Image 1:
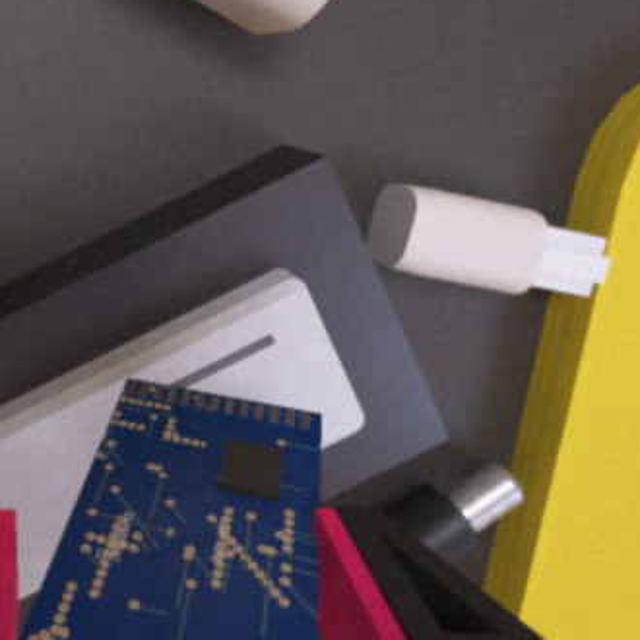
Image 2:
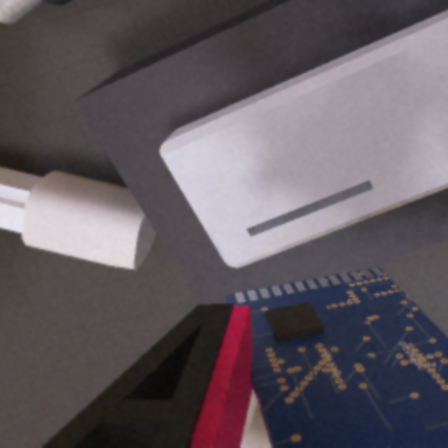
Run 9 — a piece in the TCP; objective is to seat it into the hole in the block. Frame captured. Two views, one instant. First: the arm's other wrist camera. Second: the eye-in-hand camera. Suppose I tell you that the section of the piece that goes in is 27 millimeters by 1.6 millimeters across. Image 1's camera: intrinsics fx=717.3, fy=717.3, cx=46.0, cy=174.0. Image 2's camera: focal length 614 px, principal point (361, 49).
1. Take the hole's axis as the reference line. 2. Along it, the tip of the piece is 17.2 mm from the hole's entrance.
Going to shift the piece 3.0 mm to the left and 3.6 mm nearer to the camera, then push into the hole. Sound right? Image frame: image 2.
No. Tilt the piece's rear end 20 deg to the left and 19 deg further from the camera, pivoting on its tip. Turn it 26 deg anticlockwise, as seen from its rear end. Then make that move, and push it straight in.
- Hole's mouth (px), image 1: (200, 374)
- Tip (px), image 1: (220, 398)
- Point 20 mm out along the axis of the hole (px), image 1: (240, 435)
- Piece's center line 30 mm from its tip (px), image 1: (182, 573)
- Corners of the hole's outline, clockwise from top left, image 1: (124, 406), (271, 332), (276, 343), (129, 416)
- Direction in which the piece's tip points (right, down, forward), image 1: [0.35, -0.35, 0.87]
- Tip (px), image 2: (305, 283)
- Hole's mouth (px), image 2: (308, 209)
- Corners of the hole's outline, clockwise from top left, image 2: (246, 228), (369, 180), (374, 188), (250, 237)
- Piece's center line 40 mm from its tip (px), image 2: (400, 433)
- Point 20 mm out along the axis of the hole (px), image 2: (290, 272)
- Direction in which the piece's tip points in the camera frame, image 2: [-0.35, -0.06, 0.94]
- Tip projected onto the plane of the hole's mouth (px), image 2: (319, 228)
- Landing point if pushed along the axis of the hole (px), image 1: (188, 351)
